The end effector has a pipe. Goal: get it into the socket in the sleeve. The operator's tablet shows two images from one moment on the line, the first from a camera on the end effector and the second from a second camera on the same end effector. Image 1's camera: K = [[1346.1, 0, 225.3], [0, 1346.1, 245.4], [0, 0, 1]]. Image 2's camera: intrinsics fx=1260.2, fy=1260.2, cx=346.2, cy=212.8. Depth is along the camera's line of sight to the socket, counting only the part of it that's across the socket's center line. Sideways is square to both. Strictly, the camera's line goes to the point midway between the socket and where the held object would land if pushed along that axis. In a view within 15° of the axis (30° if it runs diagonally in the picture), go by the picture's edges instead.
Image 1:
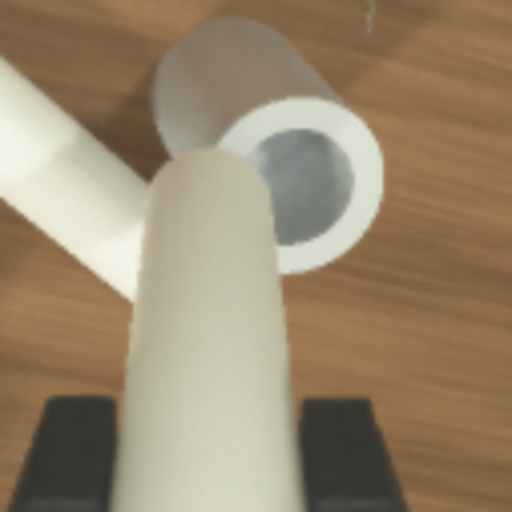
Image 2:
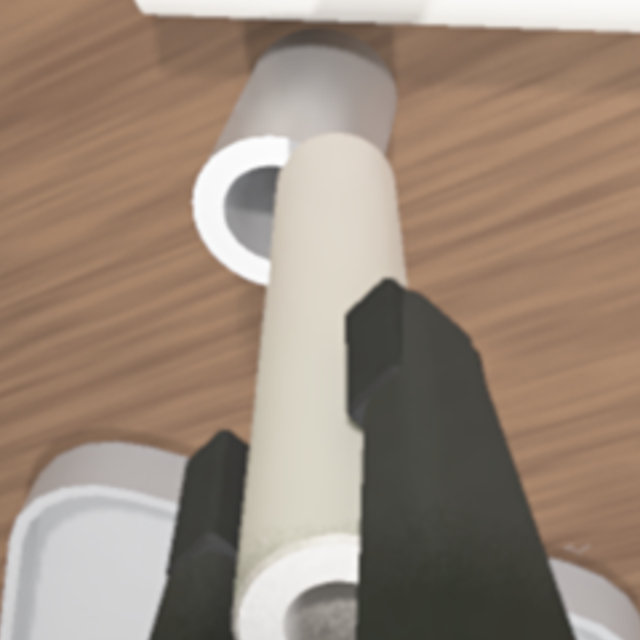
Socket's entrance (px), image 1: (293, 188)
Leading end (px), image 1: (208, 207)
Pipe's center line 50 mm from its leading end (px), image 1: (208, 423)
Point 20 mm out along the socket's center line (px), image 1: (340, 254)
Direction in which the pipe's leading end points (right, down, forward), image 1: [-0.01, -0.40, 0.92]
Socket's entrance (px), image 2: (278, 214)
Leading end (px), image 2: (336, 188)
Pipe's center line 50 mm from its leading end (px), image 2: (337, 393)
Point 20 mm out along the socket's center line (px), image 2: (246, 297)
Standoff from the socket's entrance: 5.8 mm
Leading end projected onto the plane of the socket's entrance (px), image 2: (343, 167)
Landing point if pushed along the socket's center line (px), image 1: (199, 189)

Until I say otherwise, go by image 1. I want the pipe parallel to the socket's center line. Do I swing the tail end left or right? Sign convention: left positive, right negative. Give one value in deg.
-10

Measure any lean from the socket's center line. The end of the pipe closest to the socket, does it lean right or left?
It leans right.

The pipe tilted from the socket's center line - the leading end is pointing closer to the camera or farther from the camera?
Farther

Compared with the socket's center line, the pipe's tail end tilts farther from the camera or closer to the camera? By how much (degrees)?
Closer, 7 degrees

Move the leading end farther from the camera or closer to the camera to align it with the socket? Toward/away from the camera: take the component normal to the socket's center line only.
Farther

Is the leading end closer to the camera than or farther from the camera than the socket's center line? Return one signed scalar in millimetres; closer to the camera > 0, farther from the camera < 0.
6.8

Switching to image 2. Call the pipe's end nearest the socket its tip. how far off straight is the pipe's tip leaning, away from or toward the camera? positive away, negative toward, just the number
+10°
